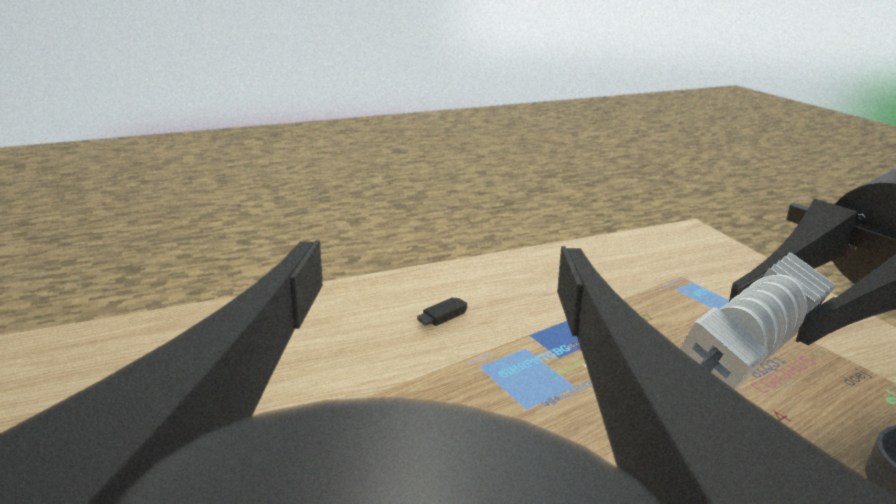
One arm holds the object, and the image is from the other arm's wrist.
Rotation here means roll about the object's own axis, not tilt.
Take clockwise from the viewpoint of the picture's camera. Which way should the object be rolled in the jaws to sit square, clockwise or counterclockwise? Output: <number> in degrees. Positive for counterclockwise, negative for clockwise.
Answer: 19.8

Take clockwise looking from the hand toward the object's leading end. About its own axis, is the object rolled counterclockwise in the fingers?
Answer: yes

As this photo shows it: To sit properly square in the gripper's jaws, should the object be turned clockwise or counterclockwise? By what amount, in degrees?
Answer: counterclockwise, 19.8°
